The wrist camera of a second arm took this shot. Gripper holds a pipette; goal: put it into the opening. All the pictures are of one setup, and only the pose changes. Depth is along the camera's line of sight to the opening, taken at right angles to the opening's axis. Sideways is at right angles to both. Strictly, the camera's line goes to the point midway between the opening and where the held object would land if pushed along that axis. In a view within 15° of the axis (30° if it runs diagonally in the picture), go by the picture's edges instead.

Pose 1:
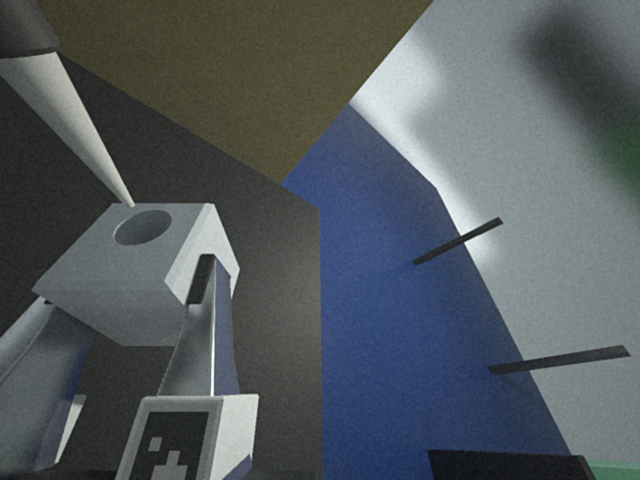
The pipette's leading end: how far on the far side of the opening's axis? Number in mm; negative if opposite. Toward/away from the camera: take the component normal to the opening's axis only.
+2.7

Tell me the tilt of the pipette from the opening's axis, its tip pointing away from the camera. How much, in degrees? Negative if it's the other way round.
0
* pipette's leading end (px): (130, 206)
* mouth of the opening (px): (143, 226)
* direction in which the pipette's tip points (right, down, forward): [0.00, 0.69, 0.73]

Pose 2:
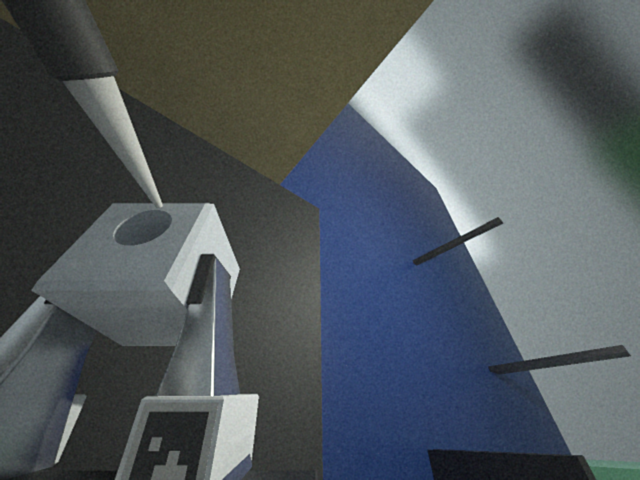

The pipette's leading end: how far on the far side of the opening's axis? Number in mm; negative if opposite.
+6.9

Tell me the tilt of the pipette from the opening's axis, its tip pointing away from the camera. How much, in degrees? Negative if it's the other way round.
-6

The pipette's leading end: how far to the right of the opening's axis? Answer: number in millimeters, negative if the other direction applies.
+7.1
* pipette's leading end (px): (159, 206)
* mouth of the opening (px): (143, 226)
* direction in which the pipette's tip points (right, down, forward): [0.04, 0.76, 0.65]
